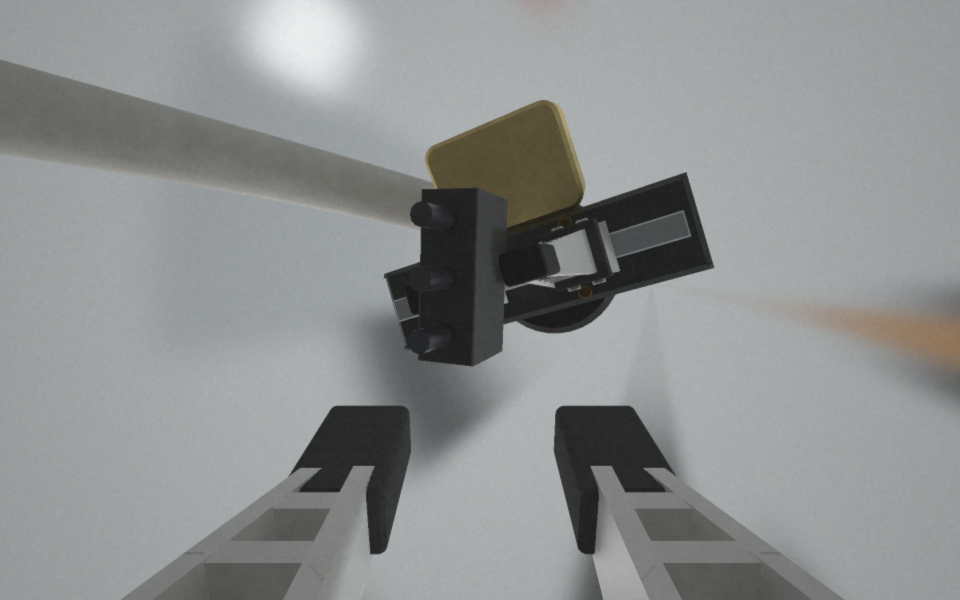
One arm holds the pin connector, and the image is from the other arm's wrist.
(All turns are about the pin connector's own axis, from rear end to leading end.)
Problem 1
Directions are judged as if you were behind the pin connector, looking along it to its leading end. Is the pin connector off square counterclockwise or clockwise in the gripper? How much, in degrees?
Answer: counterclockwise, 19 degrees

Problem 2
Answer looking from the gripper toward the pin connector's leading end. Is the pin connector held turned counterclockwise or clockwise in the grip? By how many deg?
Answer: counterclockwise, 19 degrees

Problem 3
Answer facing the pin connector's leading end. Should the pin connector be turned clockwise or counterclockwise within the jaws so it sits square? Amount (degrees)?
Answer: counterclockwise, 19 degrees
